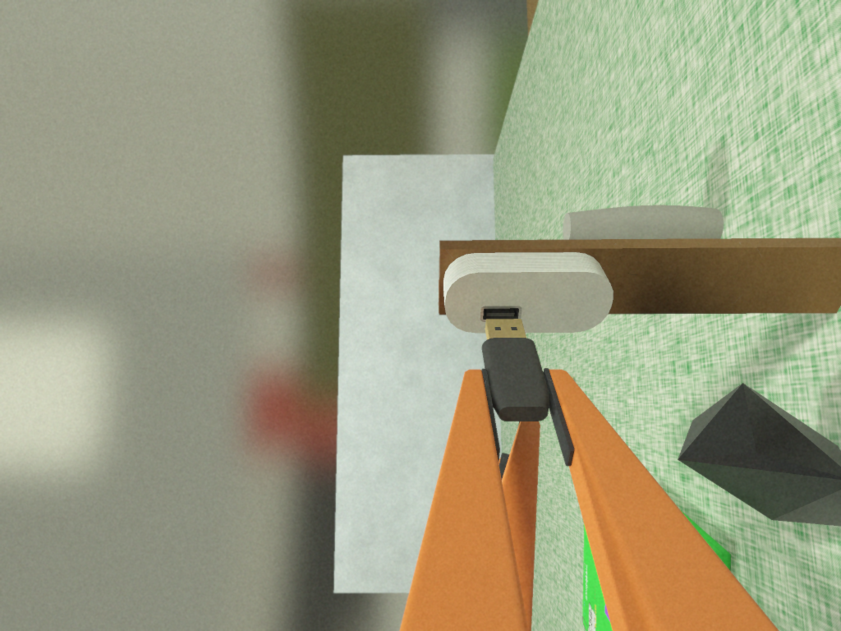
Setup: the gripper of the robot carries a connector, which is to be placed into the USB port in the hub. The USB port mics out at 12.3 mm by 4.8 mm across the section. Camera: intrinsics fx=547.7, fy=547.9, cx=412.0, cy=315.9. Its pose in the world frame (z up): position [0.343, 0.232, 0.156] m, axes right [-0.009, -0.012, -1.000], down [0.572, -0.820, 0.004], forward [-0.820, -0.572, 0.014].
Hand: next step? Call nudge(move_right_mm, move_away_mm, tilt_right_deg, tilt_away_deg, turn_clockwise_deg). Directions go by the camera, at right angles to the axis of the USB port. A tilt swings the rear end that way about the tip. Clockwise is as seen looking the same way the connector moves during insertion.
nudge(0.0, 0.0, 0, 0, 0)

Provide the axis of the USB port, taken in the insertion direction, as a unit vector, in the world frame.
[-1.00, 0.00, 0.00]

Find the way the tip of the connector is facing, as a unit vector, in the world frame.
[-1.00, 0.00, 0.00]

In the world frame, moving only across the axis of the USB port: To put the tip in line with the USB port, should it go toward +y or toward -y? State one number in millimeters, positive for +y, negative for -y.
0.0

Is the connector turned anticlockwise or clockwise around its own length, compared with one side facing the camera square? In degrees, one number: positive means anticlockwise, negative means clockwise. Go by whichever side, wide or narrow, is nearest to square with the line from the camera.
-15

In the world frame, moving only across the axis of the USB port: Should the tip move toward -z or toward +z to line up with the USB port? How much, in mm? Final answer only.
0.0 mm

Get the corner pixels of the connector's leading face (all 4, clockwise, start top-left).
(485, 318), (521, 318), (520, 329), (484, 329)

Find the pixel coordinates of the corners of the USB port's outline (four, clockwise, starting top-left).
(483, 308), (519, 308), (518, 319), (482, 319)

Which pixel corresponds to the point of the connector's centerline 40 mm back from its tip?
(521, 408)

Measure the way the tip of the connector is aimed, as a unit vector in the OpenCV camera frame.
[0.01, -0.57, 0.82]

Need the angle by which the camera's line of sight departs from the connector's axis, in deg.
37 degrees

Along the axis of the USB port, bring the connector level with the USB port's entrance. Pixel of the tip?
(500, 313)

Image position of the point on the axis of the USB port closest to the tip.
(503, 324)
